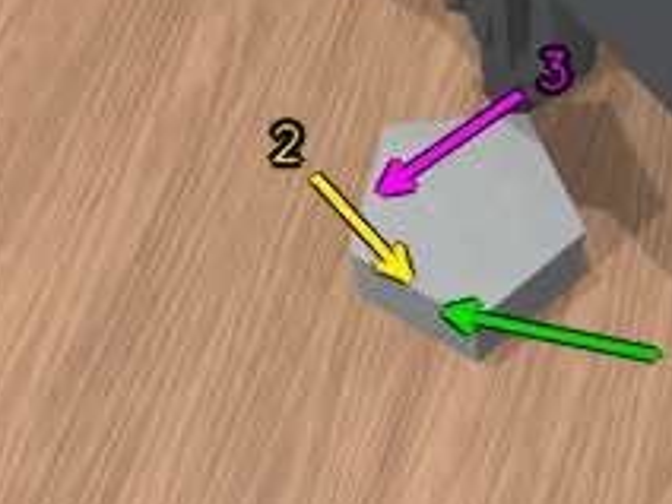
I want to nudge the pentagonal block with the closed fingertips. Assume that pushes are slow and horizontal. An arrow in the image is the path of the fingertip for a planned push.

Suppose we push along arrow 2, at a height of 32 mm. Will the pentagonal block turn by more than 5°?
Yes.
